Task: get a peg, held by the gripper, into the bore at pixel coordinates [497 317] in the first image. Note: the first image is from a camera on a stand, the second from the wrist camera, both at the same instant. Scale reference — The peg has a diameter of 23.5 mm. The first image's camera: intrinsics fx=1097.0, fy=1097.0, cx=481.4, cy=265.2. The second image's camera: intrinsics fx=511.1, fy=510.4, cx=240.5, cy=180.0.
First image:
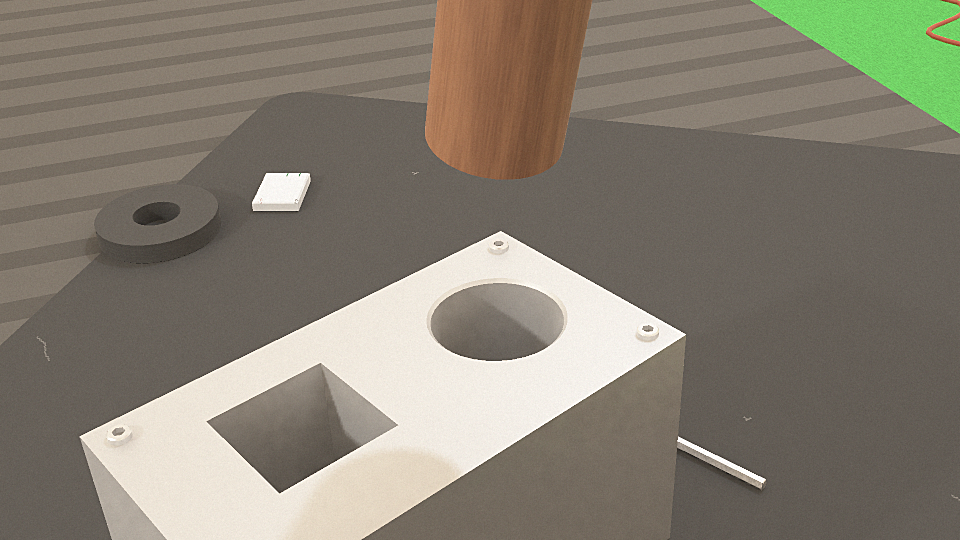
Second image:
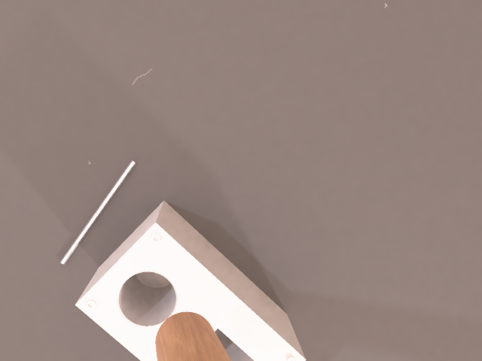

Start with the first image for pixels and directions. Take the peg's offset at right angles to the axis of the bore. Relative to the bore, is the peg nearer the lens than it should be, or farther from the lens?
Nearer
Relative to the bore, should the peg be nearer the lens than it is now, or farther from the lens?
Farther
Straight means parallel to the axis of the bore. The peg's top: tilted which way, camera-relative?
Toward the camera.
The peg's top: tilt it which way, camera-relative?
Away from the camera.
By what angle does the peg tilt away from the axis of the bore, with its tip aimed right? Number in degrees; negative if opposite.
-9
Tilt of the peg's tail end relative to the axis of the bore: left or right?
right
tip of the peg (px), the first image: (494,137)
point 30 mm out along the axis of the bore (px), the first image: (492,192)
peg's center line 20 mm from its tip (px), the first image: (509,32)
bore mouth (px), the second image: (147,299)
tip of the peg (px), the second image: (185,341)
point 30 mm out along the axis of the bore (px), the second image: (140,325)
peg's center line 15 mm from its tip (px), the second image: (189,353)
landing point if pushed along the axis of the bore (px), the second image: (188,293)
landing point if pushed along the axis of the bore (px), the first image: (502,378)
